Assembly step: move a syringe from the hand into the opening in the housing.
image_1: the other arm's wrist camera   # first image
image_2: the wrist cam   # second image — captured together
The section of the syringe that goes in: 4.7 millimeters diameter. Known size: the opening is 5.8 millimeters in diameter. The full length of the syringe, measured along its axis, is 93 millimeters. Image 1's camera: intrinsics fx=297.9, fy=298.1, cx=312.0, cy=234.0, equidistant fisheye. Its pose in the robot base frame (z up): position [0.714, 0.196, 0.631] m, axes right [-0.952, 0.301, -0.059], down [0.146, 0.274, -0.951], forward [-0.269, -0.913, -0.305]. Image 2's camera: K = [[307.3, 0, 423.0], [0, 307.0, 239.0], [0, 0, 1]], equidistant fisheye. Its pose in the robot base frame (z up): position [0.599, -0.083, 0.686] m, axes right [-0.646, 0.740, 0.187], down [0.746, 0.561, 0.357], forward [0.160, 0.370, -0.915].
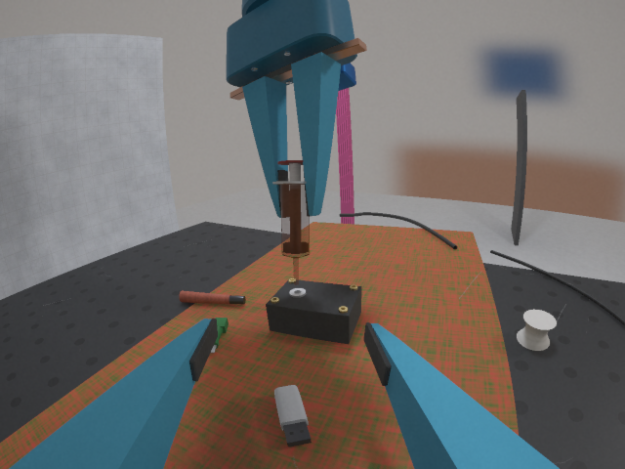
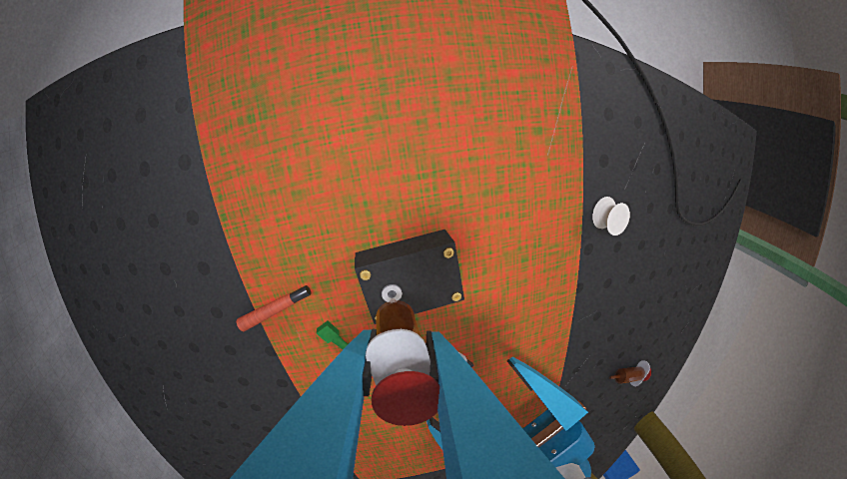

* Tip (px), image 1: (296,284)
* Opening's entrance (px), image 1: (297,291)
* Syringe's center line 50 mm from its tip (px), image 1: (295,220)
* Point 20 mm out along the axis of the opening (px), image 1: (295,268)
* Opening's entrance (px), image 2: (391,294)
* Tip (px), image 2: (392,300)
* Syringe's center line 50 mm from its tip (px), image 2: (398,341)
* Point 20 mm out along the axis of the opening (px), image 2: (395,311)
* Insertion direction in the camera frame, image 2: [-0.19, -0.36, 0.92]
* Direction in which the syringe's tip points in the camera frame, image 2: [-0.14, -0.20, 0.97]
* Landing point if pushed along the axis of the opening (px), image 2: (391,295)
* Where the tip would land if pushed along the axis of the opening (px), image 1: (297,292)

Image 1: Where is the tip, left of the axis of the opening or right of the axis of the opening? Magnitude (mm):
Left, 0.4 mm

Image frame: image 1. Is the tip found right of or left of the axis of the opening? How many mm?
Left, 0.4 mm

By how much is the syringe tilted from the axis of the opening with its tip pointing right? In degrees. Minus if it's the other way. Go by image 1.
-3.9

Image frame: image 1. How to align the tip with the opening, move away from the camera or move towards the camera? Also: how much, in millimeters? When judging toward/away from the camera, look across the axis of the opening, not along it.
Away, 0.4 mm

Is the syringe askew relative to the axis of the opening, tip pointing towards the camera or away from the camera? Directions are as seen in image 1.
Towards

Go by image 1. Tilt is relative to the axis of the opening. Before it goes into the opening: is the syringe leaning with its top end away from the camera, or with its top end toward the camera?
away
